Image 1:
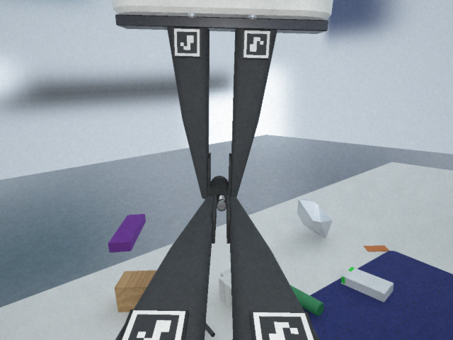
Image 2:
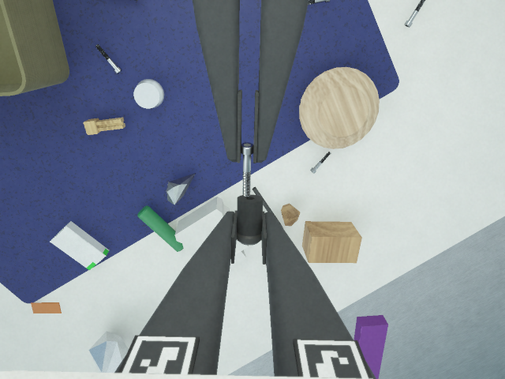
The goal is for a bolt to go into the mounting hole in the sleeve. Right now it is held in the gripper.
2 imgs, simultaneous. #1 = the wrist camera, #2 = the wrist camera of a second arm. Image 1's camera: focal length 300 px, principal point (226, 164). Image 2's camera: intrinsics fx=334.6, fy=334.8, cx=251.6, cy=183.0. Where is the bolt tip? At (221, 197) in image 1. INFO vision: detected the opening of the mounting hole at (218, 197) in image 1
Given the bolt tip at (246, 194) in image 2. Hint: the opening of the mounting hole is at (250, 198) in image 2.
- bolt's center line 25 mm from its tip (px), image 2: (247, 151)
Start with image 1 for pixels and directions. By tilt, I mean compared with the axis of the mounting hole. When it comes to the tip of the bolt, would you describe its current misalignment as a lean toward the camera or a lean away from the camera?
Away
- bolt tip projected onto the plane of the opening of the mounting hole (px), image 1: (221, 196)
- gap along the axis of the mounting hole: 2.0 mm
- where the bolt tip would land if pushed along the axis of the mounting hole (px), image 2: (246, 198)
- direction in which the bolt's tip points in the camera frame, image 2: [-0.02, 0.84, 0.54]
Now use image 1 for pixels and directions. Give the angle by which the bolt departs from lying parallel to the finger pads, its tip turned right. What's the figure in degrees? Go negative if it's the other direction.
0
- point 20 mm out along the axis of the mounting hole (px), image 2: (251, 160)
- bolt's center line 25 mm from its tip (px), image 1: (221, 205)
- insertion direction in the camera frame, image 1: [0.00, -0.36, 0.93]
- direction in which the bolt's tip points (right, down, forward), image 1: [-0.01, -0.06, 1.00]
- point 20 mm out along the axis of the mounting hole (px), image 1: (218, 212)
